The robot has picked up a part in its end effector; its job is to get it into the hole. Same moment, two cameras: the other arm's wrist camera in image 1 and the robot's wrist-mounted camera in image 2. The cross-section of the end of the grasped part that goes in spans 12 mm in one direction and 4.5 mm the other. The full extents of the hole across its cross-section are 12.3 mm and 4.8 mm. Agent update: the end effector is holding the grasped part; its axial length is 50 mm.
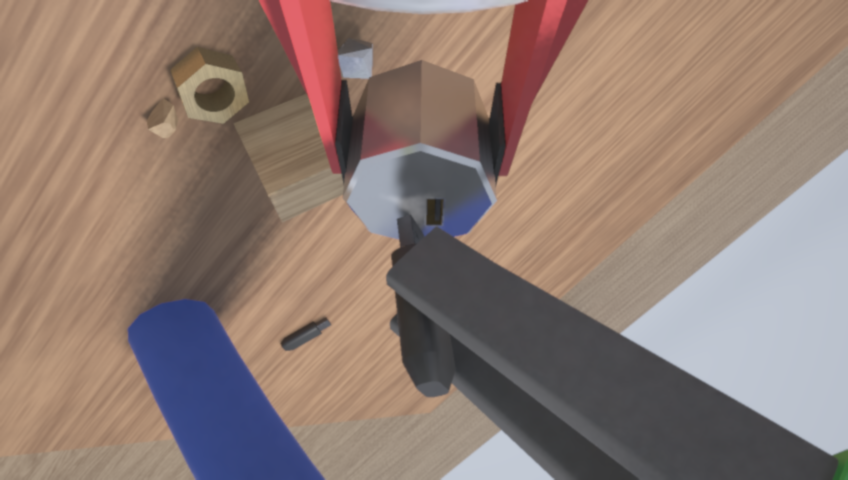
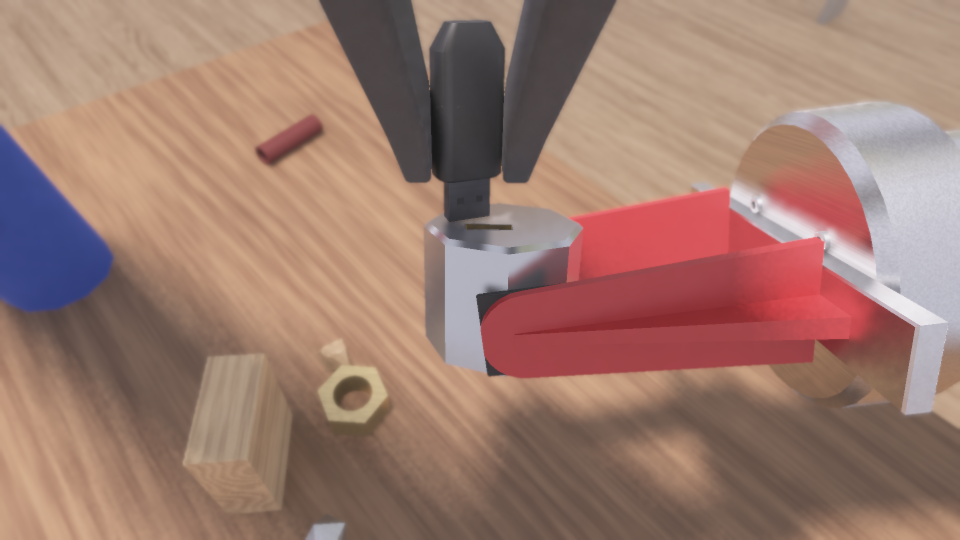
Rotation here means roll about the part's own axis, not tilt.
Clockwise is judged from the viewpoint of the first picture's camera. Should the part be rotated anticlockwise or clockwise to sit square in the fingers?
Clockwise
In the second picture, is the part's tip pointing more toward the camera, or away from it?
Away
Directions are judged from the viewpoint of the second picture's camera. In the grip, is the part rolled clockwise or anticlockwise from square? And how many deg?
Anticlockwise, 20.6°
